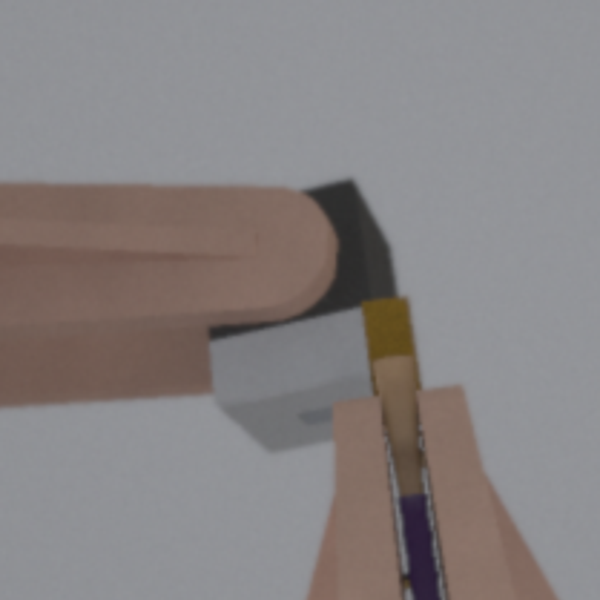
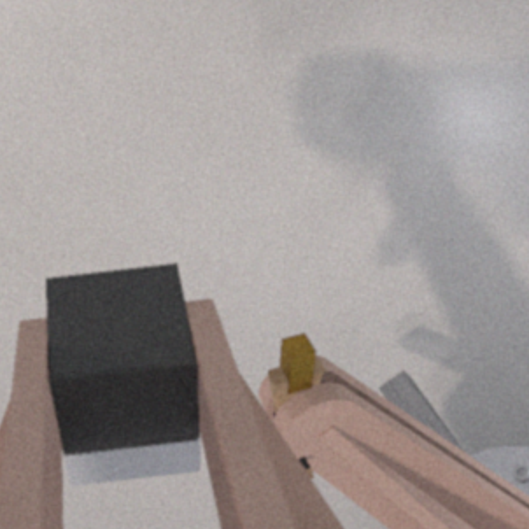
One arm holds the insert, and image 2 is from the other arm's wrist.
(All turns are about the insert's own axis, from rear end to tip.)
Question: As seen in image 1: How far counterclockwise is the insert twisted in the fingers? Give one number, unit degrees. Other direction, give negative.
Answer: 0
